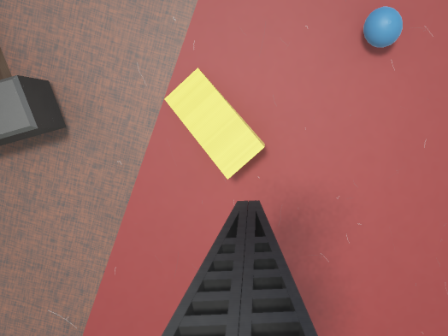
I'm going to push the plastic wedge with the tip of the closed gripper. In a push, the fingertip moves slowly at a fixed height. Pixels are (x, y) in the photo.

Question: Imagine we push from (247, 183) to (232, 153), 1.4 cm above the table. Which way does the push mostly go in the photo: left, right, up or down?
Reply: up

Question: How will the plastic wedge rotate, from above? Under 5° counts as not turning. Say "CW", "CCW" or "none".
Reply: none
